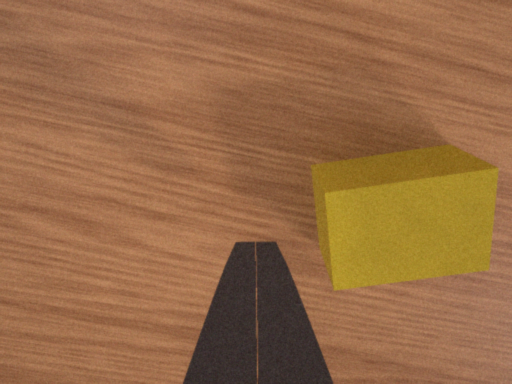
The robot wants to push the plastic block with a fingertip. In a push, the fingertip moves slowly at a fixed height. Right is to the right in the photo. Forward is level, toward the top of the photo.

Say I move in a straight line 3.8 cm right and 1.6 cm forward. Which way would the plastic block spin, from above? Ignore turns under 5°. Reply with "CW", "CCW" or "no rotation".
CW

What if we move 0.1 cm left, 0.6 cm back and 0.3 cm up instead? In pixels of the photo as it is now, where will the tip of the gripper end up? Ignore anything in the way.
(253, 265)

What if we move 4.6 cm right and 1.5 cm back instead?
(380, 282)

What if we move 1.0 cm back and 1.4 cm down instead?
(255, 251)

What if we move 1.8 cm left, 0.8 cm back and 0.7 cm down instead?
(206, 257)

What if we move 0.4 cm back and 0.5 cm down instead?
(255, 249)
